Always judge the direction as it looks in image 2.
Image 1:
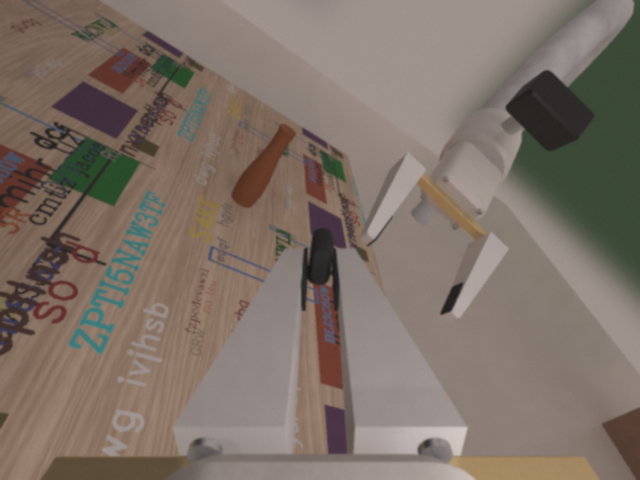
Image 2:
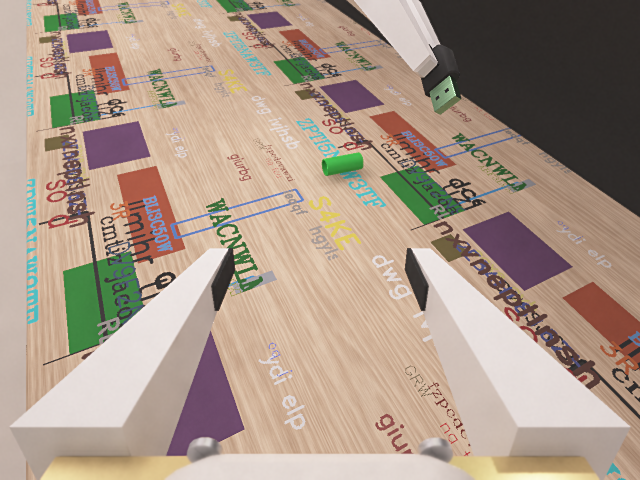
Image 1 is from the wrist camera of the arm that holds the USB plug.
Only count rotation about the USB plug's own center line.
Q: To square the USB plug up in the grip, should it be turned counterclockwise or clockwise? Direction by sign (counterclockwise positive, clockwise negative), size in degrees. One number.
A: -7
